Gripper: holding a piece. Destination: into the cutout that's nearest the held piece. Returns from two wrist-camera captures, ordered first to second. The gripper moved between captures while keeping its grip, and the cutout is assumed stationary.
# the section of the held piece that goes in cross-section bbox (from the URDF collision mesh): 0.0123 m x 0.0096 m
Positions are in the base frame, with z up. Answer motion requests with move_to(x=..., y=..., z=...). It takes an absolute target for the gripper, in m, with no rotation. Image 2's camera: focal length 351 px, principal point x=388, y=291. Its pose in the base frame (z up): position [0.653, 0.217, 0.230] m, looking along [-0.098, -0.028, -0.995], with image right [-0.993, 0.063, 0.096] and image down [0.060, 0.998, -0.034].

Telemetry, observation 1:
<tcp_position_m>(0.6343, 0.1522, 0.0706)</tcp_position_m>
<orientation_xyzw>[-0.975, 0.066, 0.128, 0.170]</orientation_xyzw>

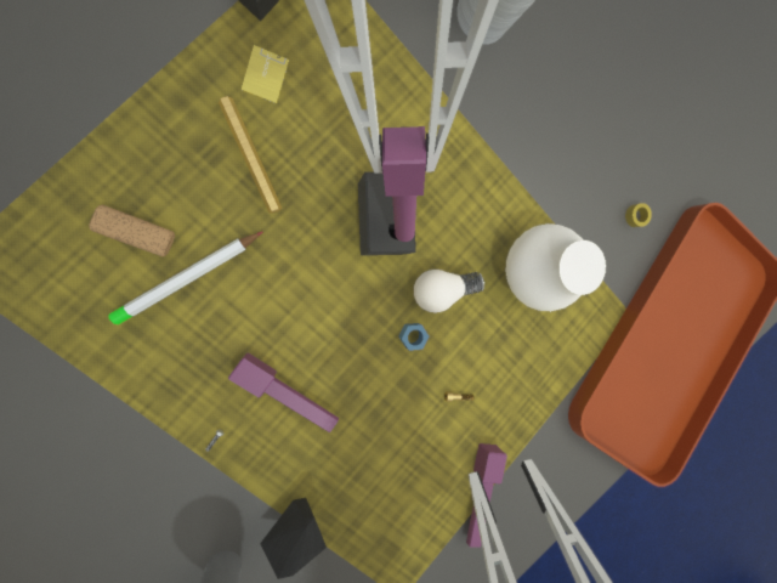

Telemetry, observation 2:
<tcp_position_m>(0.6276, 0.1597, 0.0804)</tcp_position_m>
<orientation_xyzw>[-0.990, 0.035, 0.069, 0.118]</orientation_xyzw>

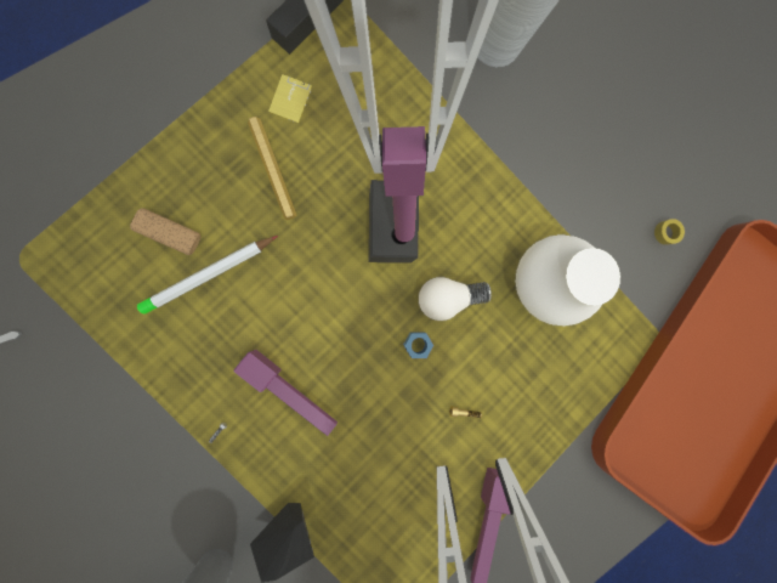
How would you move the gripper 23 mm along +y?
move_to(x=0.6276, y=0.1827, z=0.0804)
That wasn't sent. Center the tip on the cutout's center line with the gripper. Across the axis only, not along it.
move_to(x=0.6263, y=0.1558, z=0.0804)
